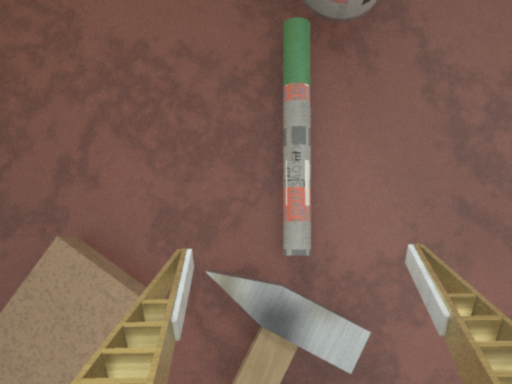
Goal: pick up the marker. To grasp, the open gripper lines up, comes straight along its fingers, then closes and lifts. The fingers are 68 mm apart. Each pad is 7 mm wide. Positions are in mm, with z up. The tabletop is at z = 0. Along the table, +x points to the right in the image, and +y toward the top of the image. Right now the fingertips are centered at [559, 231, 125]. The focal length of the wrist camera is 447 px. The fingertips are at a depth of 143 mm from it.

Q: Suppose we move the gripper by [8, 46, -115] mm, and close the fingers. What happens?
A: It's held firmly, and lifts cleanly.
